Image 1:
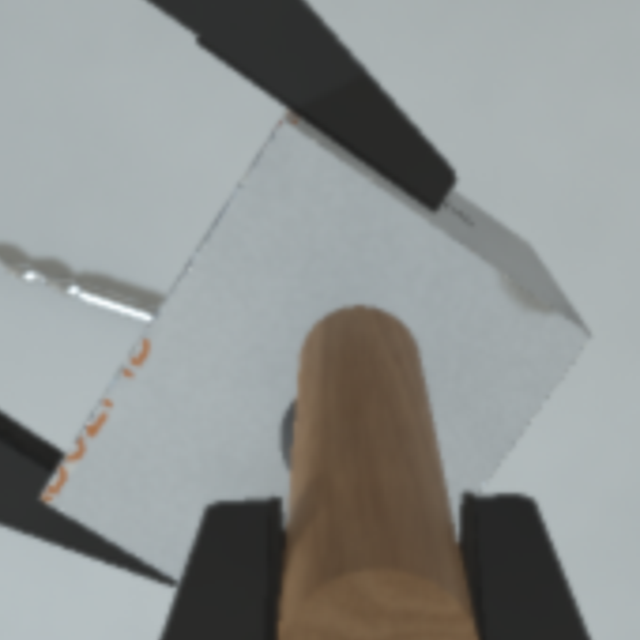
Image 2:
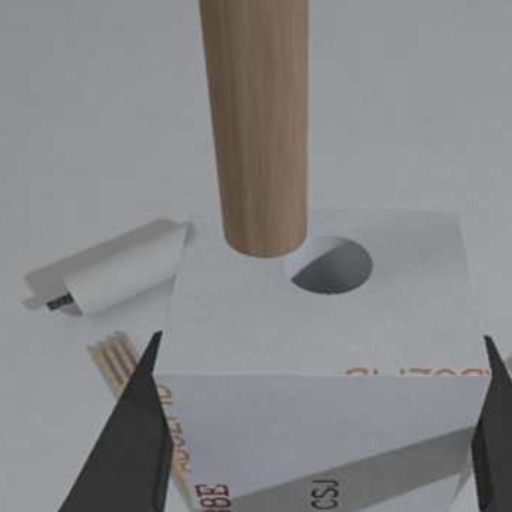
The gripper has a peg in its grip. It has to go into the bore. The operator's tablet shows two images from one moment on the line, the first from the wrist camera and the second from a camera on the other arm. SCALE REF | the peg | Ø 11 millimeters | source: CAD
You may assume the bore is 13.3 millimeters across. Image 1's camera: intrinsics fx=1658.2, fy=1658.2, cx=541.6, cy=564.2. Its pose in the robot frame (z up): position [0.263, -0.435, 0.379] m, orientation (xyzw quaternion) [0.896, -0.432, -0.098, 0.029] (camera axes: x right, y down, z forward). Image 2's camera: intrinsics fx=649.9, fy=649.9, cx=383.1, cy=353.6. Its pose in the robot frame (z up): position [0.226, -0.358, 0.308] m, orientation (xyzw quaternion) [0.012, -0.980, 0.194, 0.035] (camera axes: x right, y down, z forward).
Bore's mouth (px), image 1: (349, 440)
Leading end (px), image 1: (360, 365)
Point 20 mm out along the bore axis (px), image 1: (348, 500)
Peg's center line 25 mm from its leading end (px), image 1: (365, 447)
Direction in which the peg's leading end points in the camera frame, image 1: [-0.12, -0.36, 0.93]
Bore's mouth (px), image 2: (328, 263)
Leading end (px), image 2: (265, 232)
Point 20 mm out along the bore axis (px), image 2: (330, 143)
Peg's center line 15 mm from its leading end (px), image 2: (260, 127)
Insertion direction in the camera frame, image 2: [-0.07, 0.65, 0.75]
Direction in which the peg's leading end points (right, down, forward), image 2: [-0.09, 0.68, 0.73]
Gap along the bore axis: 9 mm
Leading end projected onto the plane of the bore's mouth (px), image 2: (269, 282)
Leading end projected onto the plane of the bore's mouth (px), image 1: (360, 345)

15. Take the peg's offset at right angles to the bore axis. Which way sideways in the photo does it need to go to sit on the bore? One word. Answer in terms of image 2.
right

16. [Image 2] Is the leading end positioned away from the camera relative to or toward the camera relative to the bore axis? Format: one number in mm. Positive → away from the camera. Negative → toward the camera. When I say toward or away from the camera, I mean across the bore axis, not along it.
-4

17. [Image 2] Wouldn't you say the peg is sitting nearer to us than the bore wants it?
Yes

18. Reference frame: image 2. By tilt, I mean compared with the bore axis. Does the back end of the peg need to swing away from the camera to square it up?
No

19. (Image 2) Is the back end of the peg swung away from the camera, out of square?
Yes

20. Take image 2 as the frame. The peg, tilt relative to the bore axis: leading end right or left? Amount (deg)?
1° left
